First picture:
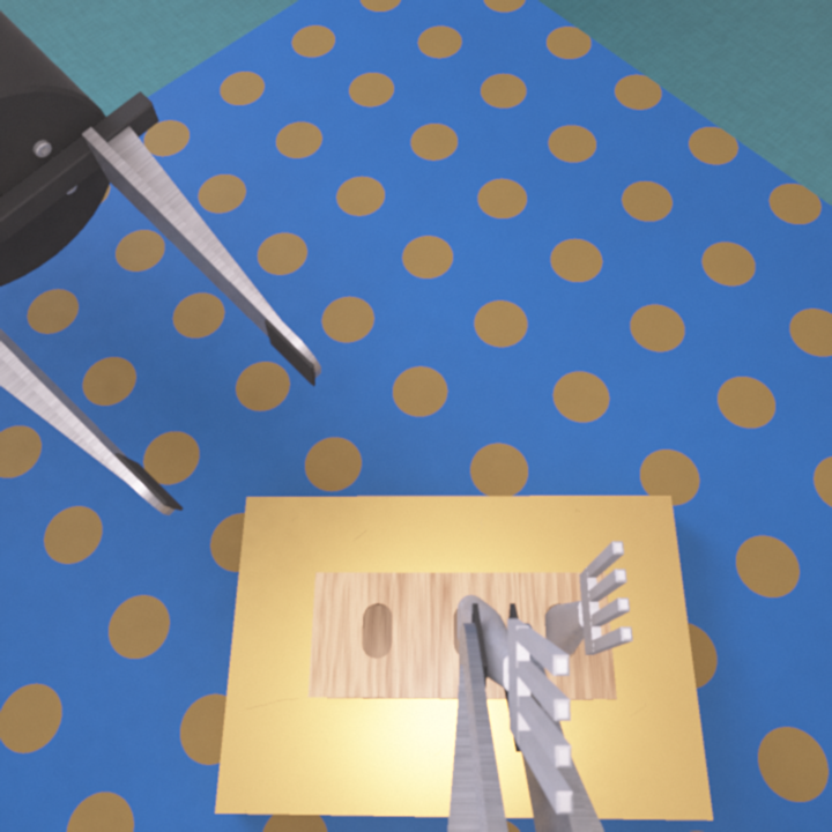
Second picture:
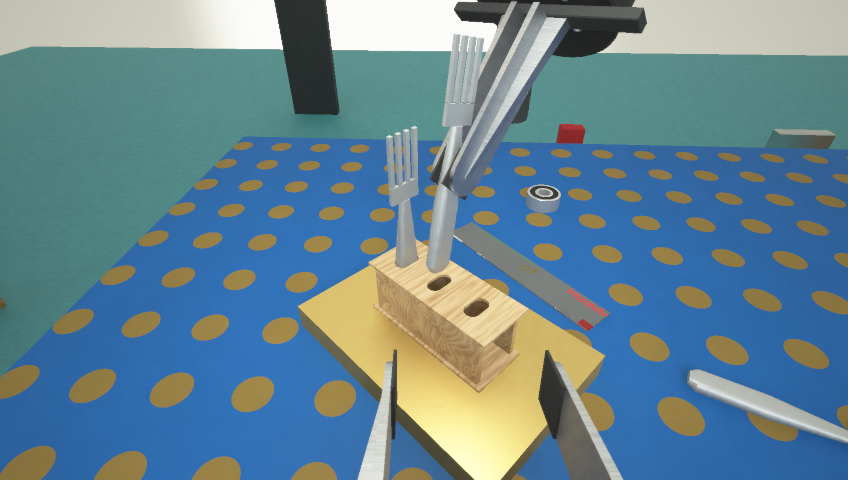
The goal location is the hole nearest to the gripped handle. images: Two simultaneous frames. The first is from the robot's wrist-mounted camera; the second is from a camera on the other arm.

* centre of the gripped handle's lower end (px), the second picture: (436, 270)
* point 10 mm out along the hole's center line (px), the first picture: (469, 627)
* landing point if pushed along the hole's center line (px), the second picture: (436, 283)
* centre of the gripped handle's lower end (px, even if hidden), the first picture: (469, 620)
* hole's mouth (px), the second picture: (439, 282)
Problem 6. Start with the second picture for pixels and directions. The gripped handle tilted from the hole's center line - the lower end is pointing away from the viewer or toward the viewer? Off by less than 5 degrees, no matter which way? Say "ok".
toward
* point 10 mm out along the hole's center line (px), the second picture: (439, 268)
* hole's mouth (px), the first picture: (468, 630)
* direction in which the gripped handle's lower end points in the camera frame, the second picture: [-0.11, 0.91, 0.41]
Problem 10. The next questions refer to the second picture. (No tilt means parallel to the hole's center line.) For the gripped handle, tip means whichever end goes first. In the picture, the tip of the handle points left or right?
left
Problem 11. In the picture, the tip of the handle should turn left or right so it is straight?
right
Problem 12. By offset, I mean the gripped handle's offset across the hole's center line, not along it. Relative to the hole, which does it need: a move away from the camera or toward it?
away
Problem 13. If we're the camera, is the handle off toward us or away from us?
toward us
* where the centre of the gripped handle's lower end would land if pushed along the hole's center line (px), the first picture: (468, 623)
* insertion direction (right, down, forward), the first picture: [0.04, 0.37, 0.93]
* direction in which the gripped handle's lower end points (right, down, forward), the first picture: [-0.03, 0.16, 0.99]
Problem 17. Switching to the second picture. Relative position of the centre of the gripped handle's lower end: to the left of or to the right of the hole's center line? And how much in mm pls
left, 1 mm
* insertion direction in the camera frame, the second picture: [0.00, 0.81, 0.59]
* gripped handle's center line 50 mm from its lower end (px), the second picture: (449, 180)
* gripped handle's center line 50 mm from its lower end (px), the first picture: (493, 648)
